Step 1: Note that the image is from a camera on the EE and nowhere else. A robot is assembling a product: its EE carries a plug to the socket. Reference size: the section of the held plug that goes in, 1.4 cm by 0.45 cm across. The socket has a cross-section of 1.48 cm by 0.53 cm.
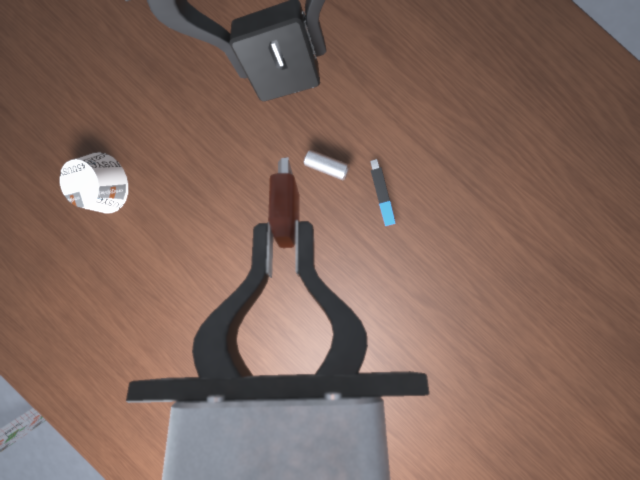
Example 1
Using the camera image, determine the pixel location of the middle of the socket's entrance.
(277, 56)
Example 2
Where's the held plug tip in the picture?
(285, 167)
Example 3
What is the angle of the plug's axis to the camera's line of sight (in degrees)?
56°
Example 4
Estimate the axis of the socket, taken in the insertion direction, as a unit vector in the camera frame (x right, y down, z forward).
[-0.07, -0.90, 0.44]
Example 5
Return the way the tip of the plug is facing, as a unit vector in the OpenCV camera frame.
[-0.03, -0.93, 0.36]
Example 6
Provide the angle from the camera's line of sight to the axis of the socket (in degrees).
34°
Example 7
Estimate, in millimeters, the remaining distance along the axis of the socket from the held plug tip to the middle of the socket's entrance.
59.3 mm
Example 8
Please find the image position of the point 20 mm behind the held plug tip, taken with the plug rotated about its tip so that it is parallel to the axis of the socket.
(286, 207)
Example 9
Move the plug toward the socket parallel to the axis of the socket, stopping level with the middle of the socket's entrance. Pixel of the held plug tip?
(283, 74)
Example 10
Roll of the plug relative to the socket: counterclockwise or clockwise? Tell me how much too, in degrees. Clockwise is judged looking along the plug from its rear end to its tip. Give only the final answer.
Clockwise, 11°
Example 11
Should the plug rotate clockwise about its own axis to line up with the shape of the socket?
No
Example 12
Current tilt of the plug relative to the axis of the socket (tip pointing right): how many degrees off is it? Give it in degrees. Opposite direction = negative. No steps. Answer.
2
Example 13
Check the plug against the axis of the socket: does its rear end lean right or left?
Left
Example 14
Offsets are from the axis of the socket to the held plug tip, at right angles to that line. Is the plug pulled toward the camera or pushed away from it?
pushed
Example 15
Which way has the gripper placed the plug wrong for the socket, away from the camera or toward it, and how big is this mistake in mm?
Away from the camera, 9.3 mm.
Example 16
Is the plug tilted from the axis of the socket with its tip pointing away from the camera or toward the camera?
Toward
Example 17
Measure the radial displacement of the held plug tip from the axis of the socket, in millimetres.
9.6 mm
